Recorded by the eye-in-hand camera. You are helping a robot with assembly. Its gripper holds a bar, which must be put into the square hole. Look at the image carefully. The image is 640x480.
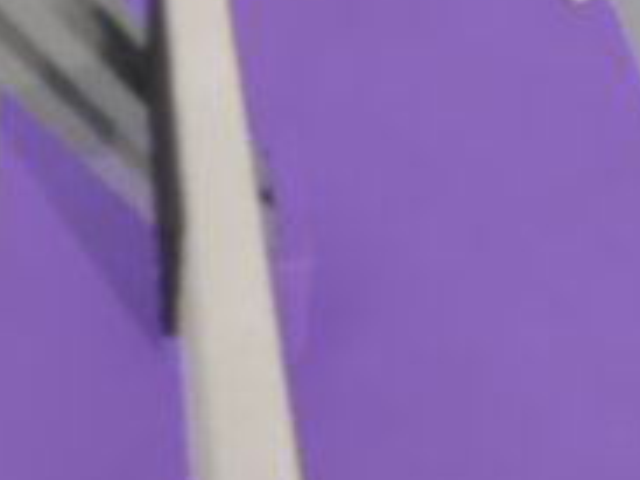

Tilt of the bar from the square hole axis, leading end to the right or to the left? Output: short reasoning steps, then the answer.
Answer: Leading end at (231, 210)
30 mm back along its center line: (121, 98)
If it were straight, that would be at (233, 54)
The difference has a component of 110.5 px to the left
At about 9.85 px/mm, that's 110.5 / 9.85 = 11.2 mm
Its tail end leans asin(11.2 / 30) = 22° that way, so its leading end points to the right
Answer: Right

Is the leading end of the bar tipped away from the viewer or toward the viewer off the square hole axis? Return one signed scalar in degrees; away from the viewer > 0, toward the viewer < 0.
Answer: 8

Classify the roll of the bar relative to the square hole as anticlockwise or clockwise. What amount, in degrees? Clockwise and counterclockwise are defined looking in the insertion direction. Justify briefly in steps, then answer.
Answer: Across its leading end, its midline runs from (191, 219) to (271, 201)
Matched to the square hole, that would run from (191, 219) to (271, 201)
So it's rolled about 0°
Answer: 0°

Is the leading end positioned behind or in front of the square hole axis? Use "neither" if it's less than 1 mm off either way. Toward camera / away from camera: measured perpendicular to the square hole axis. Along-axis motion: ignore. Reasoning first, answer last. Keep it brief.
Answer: Leading end at (231, 210), square hole at (227, 193)
Gap along the axis ≈ 5.9 mm
Pushed straight in, it lands at (231, 236)
Its miss has a component of 43.0 px toward the viewer
Scale that way ≈ 7.96 px/mm
Offset = 43.0 / 7.96 = 5.4 mm
Answer: In front
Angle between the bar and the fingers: 75°
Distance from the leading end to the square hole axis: 5.4 mm
